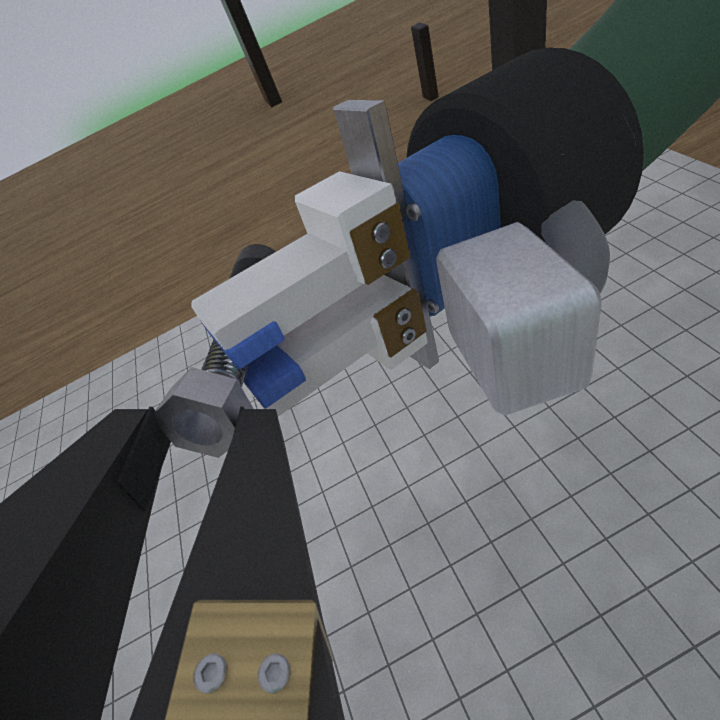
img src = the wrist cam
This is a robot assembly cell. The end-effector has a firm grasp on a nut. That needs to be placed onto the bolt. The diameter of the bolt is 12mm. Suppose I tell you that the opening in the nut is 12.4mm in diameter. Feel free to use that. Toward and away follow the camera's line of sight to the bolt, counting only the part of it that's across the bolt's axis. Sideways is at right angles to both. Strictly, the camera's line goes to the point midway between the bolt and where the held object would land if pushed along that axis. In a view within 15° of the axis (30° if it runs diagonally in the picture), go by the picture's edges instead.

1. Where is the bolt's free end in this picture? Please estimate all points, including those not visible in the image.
(219, 385)

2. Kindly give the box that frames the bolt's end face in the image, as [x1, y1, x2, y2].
[197, 370, 240, 399]

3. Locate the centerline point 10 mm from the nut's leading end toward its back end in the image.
(197, 427)

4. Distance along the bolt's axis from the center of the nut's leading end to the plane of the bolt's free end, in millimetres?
6.5 mm

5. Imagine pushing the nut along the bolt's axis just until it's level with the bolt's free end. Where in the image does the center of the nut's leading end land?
(219, 381)

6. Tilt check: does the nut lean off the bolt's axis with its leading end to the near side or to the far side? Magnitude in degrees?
far side, 1 deg

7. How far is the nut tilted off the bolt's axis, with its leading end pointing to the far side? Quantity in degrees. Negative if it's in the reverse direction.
1

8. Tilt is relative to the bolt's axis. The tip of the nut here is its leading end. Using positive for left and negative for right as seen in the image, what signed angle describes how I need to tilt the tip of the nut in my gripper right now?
8°

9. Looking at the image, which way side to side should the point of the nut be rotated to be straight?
Left

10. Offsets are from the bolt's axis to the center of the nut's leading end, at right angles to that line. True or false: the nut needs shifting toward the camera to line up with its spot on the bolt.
False

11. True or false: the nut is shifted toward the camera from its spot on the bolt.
True
